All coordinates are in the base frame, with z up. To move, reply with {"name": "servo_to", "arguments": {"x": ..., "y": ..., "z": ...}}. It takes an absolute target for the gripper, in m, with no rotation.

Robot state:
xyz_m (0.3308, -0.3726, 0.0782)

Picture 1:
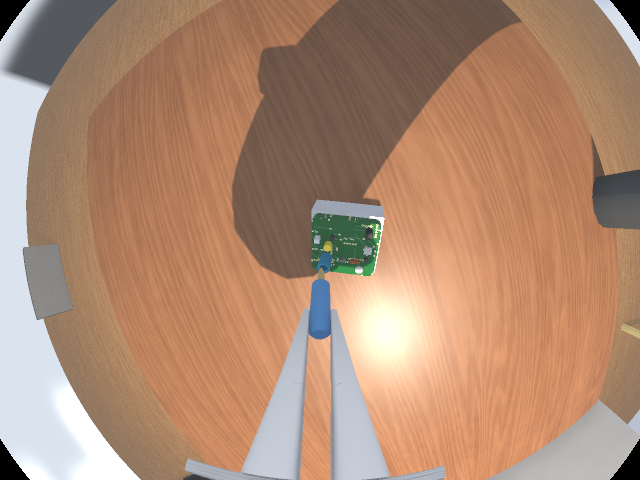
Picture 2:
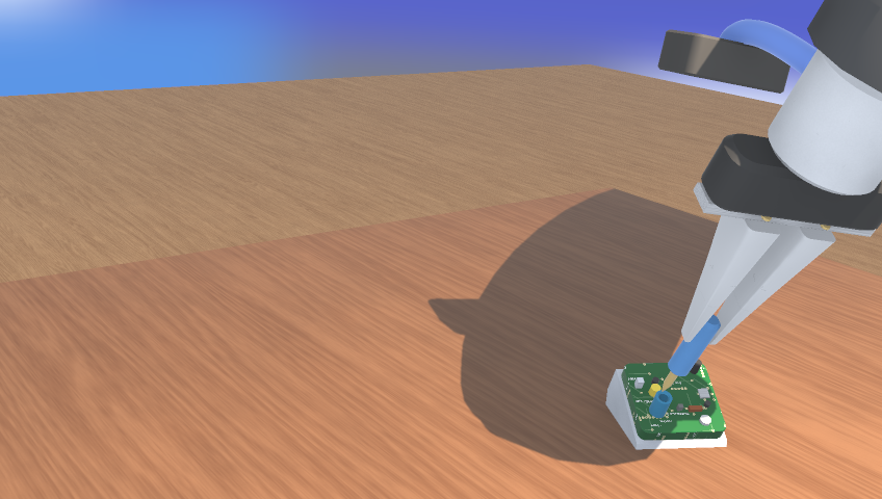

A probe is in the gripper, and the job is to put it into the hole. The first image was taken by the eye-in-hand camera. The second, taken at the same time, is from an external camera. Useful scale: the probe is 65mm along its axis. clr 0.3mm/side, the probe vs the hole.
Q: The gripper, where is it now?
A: (0.3308, -0.3726, 0.0782)
